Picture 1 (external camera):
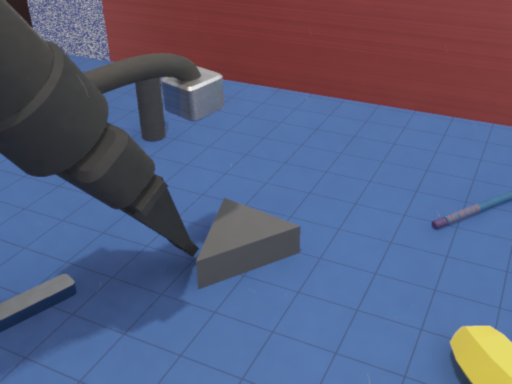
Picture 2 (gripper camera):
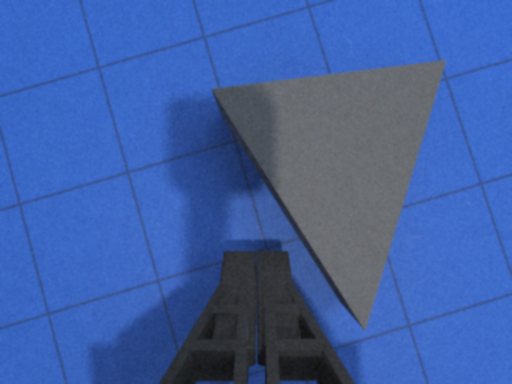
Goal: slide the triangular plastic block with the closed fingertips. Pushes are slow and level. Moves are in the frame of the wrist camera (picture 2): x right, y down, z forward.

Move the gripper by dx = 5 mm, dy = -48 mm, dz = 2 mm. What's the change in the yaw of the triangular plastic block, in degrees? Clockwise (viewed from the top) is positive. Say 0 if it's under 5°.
21
